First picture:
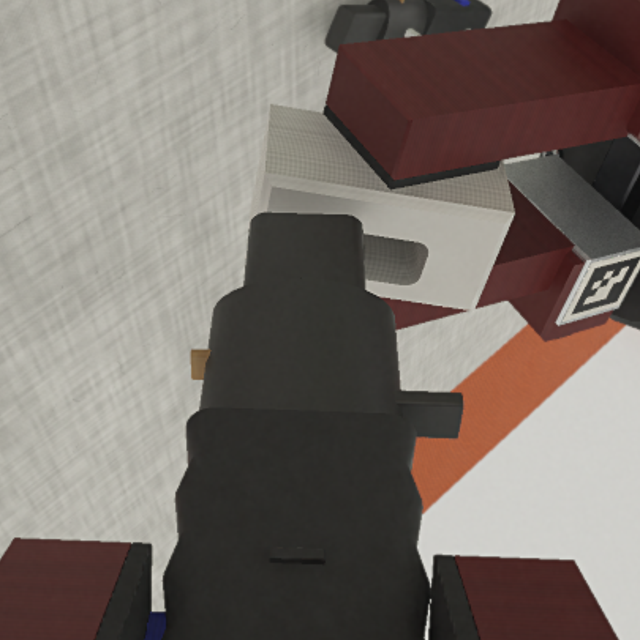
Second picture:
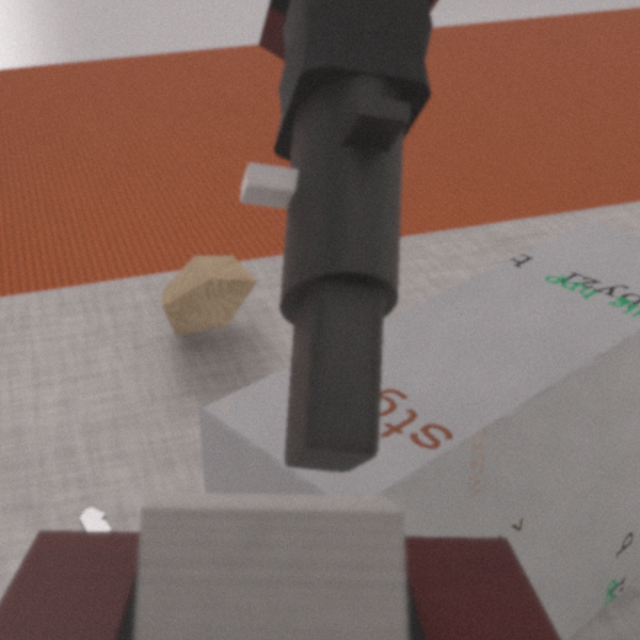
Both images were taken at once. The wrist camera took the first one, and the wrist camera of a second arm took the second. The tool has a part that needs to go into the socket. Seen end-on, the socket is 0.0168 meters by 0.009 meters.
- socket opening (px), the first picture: [371, 258]
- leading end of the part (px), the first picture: [305, 235]
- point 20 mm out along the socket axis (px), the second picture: [259, 318]
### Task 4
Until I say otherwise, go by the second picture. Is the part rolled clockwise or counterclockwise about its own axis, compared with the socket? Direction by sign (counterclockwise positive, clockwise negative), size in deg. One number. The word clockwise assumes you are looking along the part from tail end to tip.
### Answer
9
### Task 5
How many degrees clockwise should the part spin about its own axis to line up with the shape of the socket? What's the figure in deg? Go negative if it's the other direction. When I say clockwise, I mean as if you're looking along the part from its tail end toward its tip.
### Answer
9
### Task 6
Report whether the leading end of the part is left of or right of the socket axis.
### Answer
right
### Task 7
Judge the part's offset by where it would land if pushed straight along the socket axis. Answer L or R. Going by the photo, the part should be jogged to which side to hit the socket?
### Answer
L
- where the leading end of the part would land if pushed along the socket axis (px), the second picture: [329, 523]
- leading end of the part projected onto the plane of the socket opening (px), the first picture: [306, 206]
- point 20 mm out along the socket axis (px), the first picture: [375, 350]
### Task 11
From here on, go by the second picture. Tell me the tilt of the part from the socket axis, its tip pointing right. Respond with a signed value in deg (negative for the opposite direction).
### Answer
-4
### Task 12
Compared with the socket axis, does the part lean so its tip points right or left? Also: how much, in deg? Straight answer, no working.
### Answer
left, 4 degrees
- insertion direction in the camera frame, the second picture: [-0.02, 0.95, -0.32]
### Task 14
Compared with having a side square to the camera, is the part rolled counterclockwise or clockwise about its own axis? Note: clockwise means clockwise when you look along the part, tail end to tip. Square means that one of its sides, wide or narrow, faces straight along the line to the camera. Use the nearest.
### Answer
counterclockwise
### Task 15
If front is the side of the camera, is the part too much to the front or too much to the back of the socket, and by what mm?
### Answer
Too much to the back, 11.8 mm.
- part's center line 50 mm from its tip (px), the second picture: [349, 76]
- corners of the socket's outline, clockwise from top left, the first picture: [323, 227], [432, 244], [416, 287], [311, 271]
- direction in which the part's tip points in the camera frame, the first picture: [0.04, -0.61, 0.79]
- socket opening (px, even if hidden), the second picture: [256, 513]
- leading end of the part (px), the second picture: [328, 461]
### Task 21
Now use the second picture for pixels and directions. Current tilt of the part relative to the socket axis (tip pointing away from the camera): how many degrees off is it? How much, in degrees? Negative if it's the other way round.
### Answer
-1
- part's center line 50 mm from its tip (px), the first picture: [298, 514]
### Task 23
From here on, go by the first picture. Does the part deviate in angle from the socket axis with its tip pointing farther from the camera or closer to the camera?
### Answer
farther
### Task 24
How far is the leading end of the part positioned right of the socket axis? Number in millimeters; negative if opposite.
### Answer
-9.6
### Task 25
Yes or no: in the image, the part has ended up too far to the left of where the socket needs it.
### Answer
Yes
